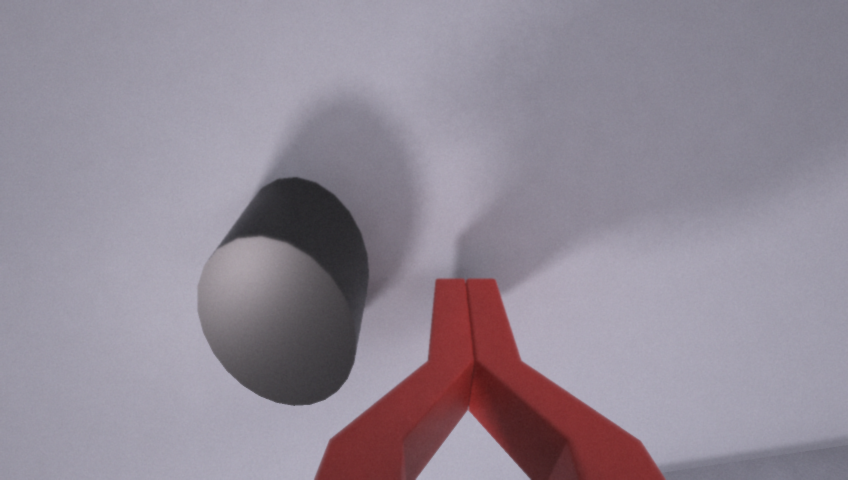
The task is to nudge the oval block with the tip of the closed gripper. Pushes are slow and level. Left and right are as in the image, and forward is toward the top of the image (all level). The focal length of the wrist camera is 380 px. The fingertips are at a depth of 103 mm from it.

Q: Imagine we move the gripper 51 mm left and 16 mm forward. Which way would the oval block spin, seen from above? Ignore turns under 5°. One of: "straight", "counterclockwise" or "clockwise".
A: counterclockwise

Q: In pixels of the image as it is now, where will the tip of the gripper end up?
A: [260, 260]
